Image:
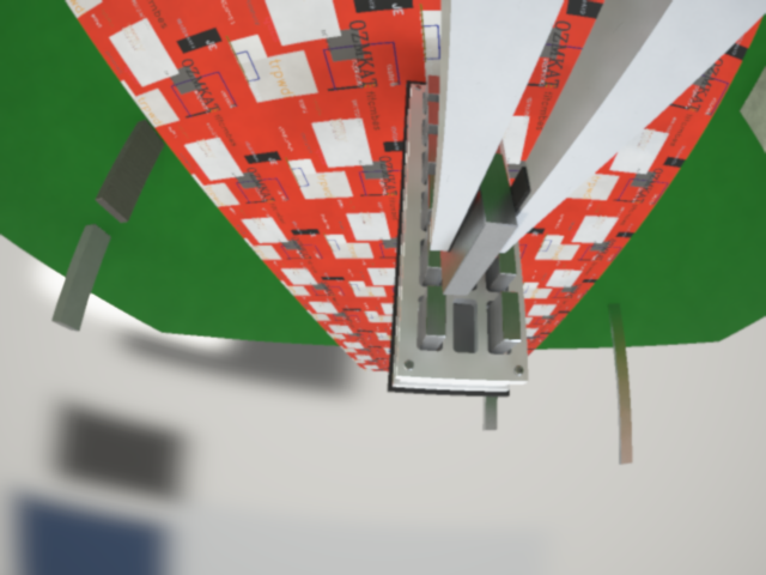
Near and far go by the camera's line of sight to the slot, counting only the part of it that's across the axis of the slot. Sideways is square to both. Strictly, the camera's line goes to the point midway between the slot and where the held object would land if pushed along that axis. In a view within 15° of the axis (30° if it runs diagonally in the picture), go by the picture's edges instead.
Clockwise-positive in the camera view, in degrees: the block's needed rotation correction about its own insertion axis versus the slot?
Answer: 3.2°
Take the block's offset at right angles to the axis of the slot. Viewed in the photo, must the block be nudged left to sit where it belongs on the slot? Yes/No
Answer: No
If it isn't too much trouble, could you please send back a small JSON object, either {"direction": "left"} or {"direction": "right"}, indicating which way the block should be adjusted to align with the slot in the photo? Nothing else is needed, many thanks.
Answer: {"direction": "right"}
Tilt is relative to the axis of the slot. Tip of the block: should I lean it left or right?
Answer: Right.
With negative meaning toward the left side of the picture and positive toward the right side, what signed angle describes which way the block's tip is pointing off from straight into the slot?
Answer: -2.6°
